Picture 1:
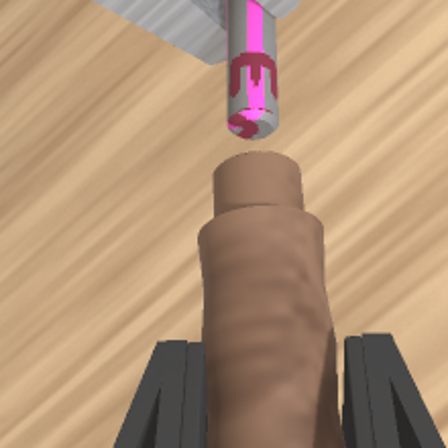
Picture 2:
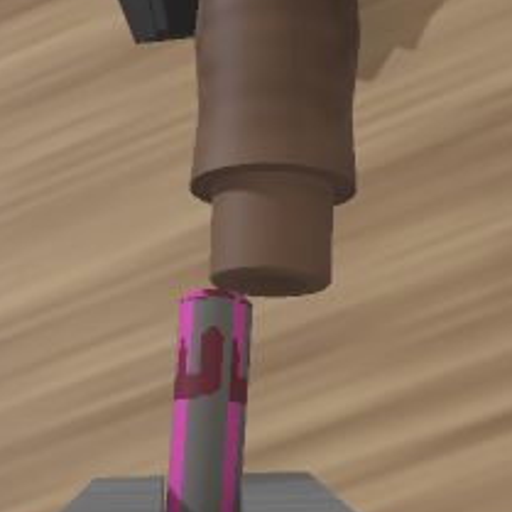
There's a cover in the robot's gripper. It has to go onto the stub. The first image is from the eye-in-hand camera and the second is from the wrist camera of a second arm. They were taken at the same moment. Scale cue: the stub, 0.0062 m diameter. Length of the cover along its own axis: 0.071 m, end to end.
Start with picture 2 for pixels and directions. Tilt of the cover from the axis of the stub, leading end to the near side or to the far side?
Near side
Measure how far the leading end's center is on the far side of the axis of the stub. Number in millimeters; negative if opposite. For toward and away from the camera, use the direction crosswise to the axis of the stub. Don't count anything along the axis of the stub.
5
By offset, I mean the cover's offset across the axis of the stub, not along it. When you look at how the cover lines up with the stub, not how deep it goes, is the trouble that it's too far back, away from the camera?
Yes
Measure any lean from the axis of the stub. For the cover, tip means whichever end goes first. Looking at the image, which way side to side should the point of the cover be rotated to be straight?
Left
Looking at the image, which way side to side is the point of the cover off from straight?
Right
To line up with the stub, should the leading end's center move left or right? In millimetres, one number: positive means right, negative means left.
-5
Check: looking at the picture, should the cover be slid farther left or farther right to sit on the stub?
Farther left
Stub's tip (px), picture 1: (253, 129)
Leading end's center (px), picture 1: (256, 173)
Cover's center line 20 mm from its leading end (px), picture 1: (267, 329)
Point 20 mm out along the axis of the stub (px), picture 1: (255, 287)
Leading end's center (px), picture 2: (270, 284)
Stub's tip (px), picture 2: (216, 294)
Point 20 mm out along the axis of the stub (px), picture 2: (231, 63)
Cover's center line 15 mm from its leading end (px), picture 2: (274, 119)
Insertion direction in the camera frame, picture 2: [-0.06, 1.00, -0.06]
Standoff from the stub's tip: 2 mm
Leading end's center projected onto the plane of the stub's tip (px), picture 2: (268, 307)
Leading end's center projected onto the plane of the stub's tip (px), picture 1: (256, 158)
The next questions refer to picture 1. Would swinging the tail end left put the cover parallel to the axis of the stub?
Yes
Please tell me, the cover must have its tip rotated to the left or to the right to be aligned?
To the right.
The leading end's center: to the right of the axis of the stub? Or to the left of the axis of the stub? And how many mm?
0 mm
